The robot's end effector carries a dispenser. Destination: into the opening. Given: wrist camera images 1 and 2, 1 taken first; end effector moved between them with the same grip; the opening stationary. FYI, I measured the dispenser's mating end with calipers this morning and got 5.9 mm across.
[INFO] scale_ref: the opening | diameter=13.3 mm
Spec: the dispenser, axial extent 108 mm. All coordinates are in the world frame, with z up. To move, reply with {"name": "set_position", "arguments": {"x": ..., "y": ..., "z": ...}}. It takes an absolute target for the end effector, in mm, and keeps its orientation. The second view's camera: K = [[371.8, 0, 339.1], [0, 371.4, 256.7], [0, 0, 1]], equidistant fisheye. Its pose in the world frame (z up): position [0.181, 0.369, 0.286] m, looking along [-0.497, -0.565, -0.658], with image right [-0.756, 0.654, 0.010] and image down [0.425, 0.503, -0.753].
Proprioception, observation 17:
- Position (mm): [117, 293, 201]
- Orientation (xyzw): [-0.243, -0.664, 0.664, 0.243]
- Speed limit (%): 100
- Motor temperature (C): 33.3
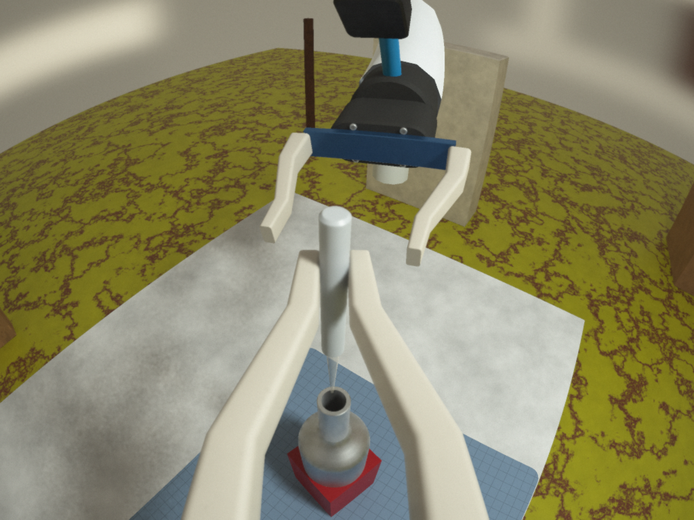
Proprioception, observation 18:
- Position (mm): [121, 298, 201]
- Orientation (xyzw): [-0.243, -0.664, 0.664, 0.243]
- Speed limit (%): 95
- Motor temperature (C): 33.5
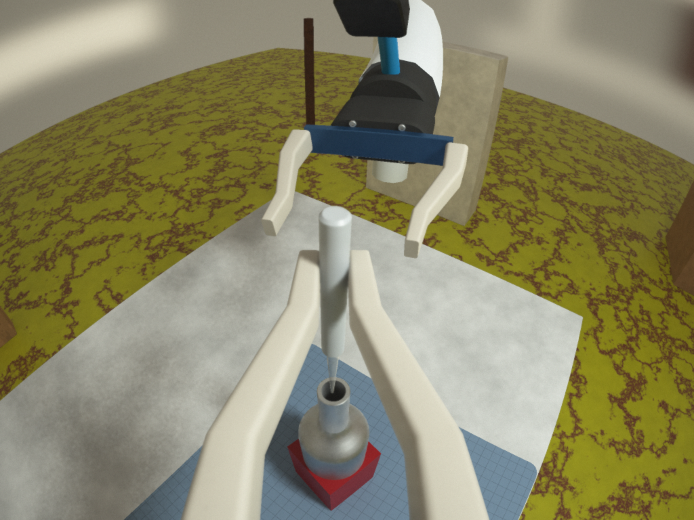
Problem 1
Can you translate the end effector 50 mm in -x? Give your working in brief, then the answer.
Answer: Now at [121, 298, 201]
Move by [-50, 0, 0]
x: 121 - 50 = 71
y: 298 + 0 = 298
z: 201 + 0 = 201
=> {"name": "set_position", "arguments": {"x": 71, "y": 298, "z": 201}}
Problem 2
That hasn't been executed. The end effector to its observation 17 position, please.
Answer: {"name": "set_position", "arguments": {"x": 117, "y": 293, "z": 201}}
